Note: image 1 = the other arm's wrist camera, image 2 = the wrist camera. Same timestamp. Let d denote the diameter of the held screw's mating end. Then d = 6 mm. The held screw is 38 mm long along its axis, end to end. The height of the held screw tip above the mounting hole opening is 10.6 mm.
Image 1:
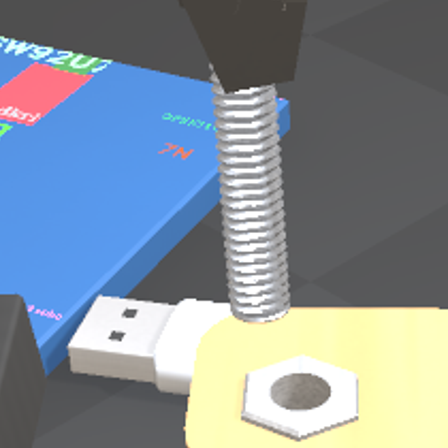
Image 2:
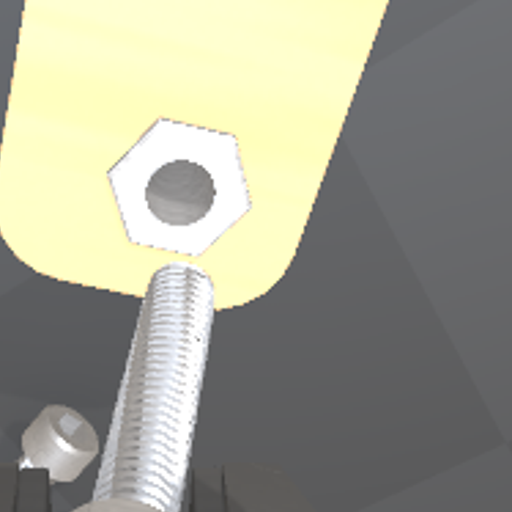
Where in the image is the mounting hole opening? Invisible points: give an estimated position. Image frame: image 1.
[300, 391]
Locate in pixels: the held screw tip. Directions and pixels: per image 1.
[260, 310]
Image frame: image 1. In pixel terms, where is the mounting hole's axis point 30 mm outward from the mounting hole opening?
[292, 132]
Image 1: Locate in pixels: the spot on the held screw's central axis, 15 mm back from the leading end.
[249, 167]
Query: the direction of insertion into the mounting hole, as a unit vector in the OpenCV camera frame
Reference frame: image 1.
[-0.03, 0.79, 0.62]
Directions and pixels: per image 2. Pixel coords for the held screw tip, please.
[181, 291]
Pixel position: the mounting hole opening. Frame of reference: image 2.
[180, 193]
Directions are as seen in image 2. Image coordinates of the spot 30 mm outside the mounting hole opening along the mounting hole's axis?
[197, 387]
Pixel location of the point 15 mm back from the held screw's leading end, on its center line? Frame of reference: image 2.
[160, 393]
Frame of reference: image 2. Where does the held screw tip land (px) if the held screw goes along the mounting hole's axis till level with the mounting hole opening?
[177, 231]
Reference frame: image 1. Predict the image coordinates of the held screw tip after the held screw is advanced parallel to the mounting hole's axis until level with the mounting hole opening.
[264, 395]
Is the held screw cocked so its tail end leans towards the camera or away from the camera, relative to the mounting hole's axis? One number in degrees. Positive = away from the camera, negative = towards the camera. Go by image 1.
8
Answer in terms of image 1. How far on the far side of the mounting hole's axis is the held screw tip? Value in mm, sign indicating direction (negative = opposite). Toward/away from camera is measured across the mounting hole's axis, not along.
-0.4
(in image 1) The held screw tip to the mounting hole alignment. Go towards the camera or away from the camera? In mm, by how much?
Away, 0.4 mm
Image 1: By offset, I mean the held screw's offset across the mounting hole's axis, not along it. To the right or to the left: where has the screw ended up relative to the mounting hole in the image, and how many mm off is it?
To the left, 3.7 mm
